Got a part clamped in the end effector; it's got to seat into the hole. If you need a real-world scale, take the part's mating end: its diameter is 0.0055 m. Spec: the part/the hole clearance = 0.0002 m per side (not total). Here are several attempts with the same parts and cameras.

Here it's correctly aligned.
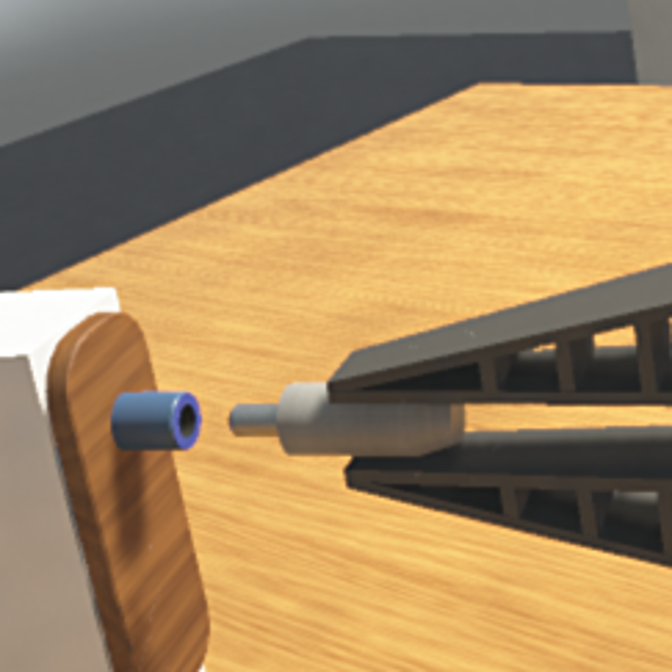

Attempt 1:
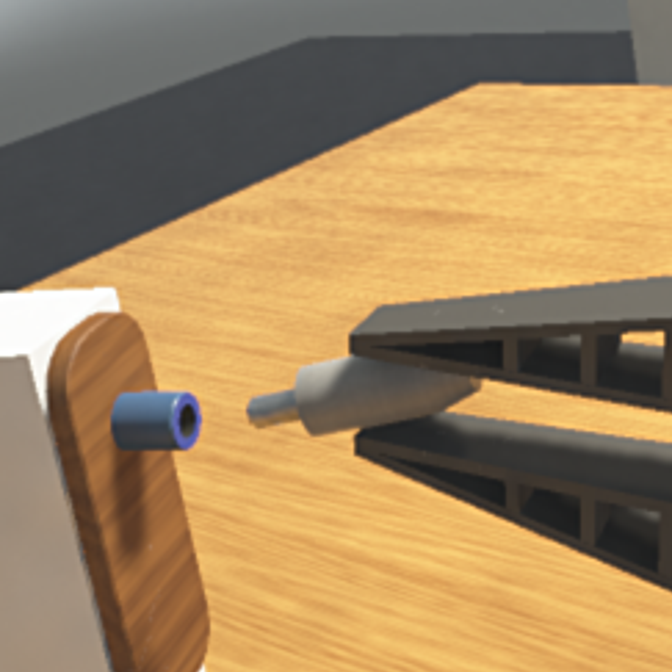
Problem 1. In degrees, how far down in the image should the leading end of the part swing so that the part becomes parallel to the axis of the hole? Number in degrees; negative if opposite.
-10
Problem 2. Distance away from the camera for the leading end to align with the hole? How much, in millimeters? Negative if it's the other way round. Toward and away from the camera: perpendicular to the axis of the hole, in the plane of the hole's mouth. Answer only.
-1
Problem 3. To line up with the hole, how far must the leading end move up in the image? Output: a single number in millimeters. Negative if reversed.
-1
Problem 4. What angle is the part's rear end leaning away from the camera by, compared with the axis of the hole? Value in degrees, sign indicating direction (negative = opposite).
0

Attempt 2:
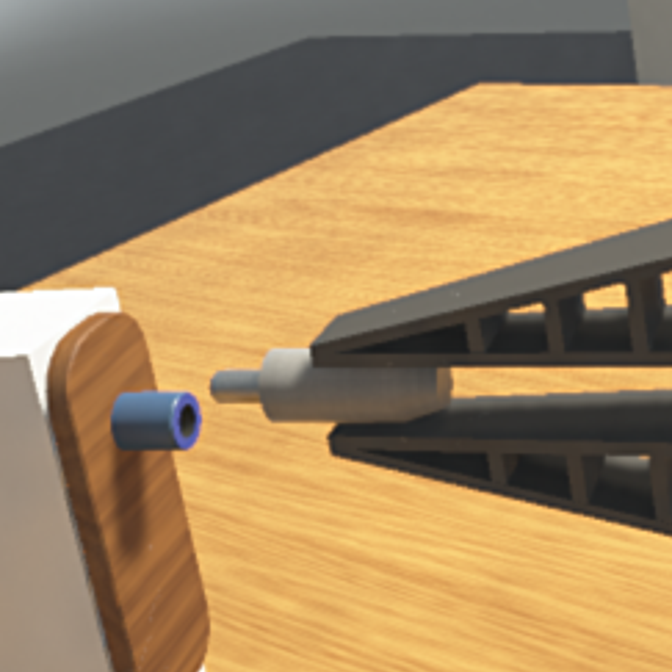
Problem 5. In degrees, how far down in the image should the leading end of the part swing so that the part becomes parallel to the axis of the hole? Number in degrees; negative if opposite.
0
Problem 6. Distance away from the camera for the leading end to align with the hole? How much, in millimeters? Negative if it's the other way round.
+8
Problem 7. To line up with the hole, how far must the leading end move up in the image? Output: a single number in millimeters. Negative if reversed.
-6
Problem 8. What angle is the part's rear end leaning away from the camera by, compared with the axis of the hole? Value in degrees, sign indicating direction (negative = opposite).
0

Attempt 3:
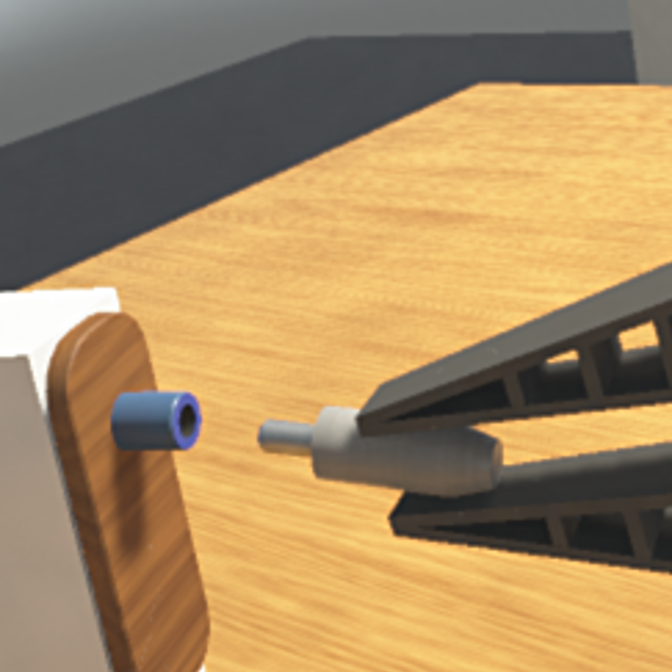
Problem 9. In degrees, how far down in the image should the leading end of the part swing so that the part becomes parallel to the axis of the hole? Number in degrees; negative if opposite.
+7
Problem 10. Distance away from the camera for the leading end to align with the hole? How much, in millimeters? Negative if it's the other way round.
+2
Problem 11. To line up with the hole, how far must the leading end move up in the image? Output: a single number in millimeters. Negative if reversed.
+2
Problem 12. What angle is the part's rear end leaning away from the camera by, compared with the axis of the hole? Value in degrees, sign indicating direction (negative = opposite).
+4

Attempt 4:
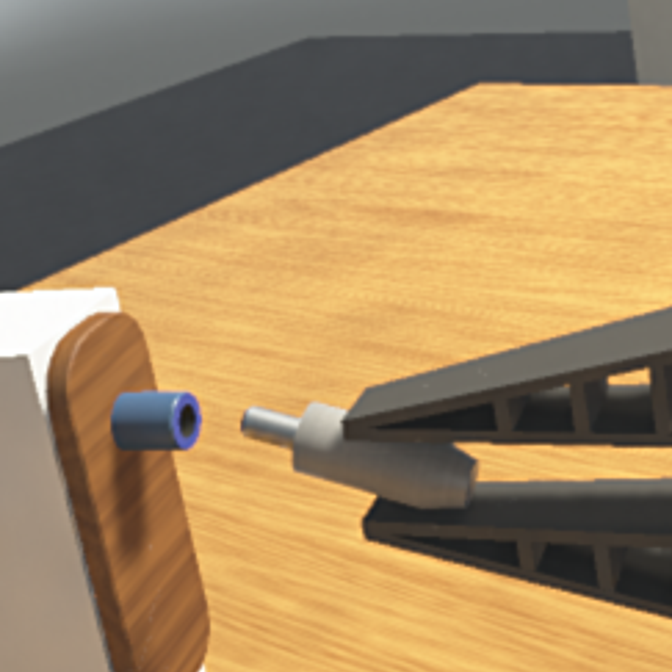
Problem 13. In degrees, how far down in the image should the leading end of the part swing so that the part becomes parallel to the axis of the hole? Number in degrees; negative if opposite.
+15
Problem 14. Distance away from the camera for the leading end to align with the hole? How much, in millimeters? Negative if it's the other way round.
0
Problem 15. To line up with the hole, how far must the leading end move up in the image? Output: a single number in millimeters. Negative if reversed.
0
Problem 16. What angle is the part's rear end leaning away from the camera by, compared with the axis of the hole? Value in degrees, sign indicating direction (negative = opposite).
+8

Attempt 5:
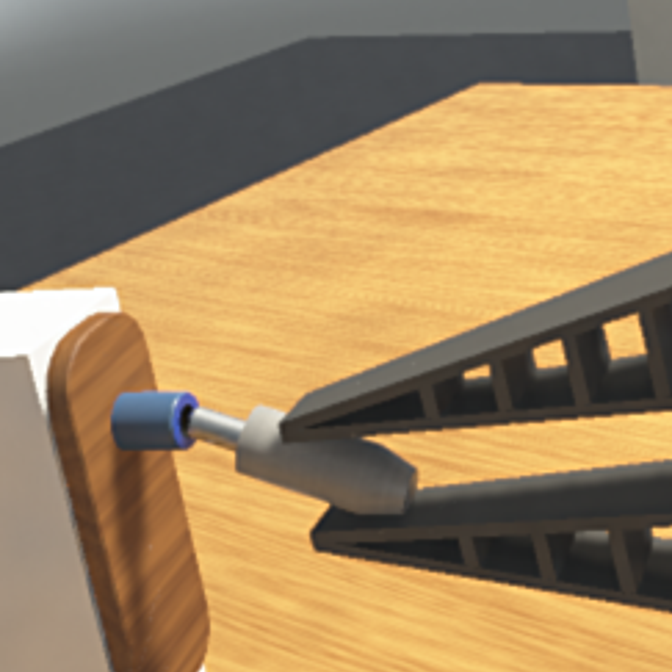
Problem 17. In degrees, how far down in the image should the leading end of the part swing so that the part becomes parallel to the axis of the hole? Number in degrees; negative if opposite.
+17
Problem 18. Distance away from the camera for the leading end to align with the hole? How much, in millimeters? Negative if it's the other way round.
0
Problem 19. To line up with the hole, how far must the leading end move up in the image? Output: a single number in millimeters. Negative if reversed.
0
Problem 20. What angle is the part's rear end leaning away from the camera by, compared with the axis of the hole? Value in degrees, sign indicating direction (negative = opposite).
+8

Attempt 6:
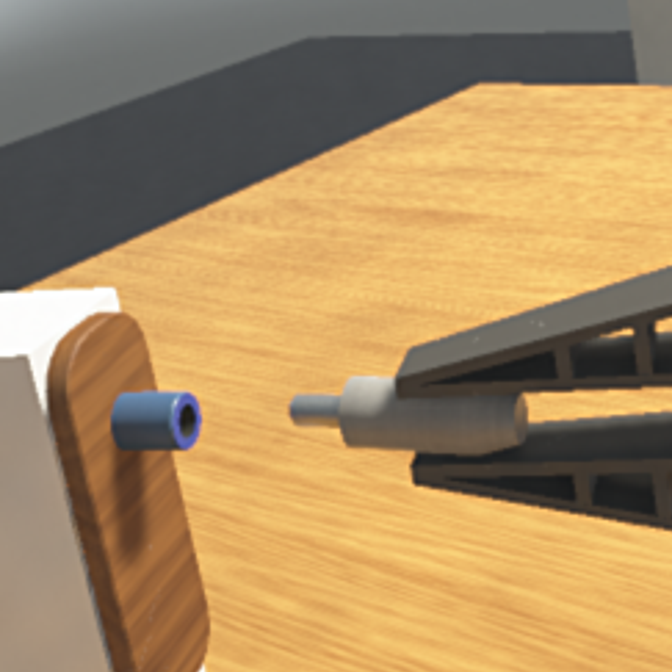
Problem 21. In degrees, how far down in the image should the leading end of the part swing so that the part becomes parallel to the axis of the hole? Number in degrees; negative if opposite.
+3
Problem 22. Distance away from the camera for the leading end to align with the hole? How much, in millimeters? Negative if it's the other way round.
-3
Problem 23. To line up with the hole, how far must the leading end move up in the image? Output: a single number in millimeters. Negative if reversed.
-2
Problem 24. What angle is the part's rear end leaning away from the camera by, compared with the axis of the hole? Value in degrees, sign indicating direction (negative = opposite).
0

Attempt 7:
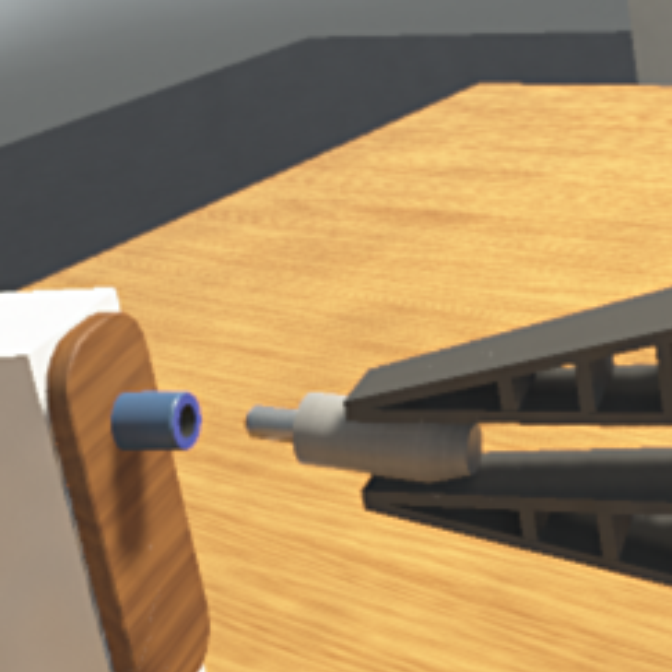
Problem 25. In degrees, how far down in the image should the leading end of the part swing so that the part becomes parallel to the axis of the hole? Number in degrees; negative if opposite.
+7
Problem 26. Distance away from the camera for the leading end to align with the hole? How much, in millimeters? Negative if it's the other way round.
0
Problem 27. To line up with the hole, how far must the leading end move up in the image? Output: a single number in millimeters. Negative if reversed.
0
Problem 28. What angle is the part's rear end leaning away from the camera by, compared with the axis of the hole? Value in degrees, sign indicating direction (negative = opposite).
-1
